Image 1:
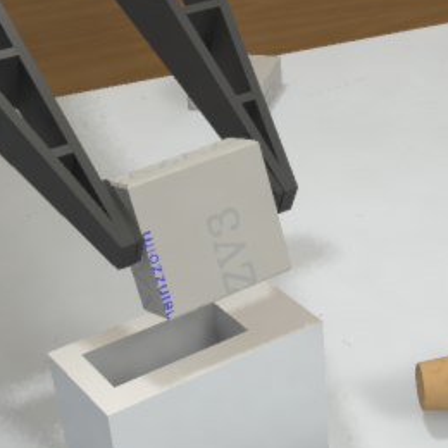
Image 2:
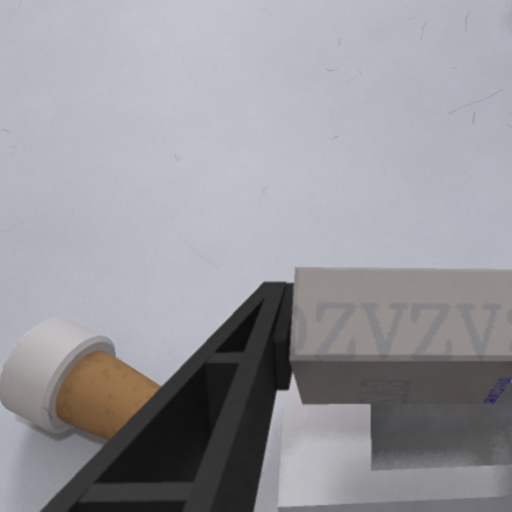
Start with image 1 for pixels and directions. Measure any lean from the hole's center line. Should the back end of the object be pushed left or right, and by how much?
Right, 9°
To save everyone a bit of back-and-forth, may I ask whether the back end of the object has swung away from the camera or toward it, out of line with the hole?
Away
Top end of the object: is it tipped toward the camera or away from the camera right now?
away
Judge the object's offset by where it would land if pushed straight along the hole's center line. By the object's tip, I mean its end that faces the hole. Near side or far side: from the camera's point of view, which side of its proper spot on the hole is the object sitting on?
Far side
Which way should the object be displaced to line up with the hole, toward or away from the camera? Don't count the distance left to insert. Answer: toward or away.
toward
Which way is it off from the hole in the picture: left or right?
Right
